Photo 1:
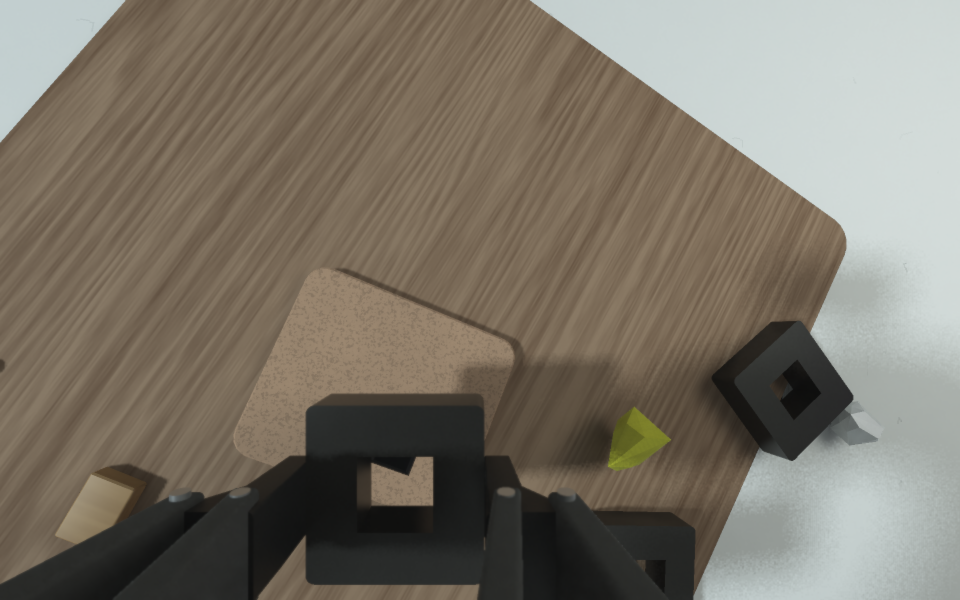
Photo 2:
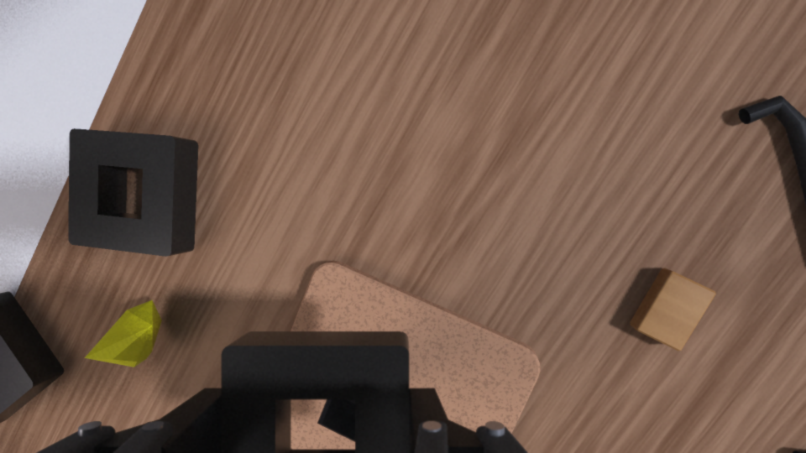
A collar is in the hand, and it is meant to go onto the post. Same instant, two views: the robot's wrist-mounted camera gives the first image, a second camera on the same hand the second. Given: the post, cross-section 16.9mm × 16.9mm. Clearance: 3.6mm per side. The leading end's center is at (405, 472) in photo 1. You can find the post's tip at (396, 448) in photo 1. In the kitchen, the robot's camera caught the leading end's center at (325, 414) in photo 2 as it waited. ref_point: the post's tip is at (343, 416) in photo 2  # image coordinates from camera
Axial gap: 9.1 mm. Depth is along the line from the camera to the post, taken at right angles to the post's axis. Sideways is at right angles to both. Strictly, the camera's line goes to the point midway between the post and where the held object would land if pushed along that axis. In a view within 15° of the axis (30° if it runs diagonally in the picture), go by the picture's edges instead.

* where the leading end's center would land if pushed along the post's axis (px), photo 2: (334, 400)

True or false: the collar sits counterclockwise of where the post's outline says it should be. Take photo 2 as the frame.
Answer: True.

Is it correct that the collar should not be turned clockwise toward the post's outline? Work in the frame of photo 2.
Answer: No
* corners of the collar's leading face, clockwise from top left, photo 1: (326, 393), (483, 393), (483, 550), (326, 550)
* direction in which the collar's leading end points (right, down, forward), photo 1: [0.00, 0.00, 1.00]

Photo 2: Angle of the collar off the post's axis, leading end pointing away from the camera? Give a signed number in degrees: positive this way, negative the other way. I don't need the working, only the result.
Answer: 9

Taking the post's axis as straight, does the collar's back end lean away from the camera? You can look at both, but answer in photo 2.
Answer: no

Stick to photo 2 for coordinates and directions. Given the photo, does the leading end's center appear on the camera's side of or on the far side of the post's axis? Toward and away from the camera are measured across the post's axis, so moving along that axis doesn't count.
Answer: camera's side

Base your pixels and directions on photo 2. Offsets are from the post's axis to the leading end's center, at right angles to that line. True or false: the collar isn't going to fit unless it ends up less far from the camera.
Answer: False
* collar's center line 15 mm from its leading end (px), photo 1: (396, 492)
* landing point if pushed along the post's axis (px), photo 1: (405, 463)
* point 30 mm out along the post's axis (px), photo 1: (392, 476)
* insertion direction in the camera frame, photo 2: [0.16, -0.08, 0.98]
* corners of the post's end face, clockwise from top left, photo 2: (334, 393), (366, 409), (353, 439), (321, 423)
